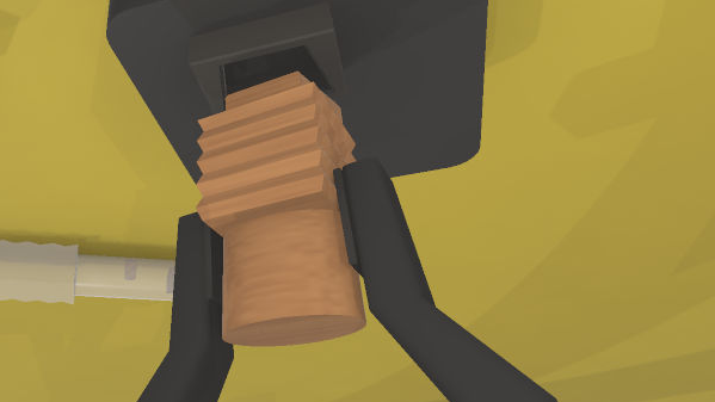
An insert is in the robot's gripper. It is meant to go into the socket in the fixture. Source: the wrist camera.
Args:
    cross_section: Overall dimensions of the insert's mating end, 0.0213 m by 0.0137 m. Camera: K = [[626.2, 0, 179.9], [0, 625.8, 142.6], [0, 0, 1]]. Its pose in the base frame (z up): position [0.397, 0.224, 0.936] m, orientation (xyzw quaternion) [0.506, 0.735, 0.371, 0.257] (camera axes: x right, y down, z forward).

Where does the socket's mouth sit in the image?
(271, 81)
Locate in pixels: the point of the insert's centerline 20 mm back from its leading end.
(281, 189)
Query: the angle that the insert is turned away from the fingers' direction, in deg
3
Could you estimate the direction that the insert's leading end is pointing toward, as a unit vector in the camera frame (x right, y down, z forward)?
[0.03, -0.83, 0.56]
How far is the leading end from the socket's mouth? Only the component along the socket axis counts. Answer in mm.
3.0 mm
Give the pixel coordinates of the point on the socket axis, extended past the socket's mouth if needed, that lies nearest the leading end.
(272, 92)
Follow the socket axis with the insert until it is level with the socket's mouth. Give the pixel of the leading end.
(274, 90)
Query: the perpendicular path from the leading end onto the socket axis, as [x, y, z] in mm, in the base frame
[-2.1, -1.9, 0.0]
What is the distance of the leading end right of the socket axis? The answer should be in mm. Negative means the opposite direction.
0.5
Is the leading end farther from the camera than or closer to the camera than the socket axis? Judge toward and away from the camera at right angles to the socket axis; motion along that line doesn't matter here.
Farther
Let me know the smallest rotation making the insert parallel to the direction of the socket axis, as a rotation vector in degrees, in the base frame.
[-1, -3, 0]
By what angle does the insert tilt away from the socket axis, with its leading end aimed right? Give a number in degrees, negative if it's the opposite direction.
2
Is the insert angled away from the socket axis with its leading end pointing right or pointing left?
Right
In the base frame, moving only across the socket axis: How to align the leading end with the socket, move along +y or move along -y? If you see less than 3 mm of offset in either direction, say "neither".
neither
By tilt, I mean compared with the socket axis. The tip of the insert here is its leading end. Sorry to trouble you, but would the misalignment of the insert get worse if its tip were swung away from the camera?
No
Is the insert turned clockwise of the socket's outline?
No.
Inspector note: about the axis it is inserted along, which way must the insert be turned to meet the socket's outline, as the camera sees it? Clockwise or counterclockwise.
clockwise
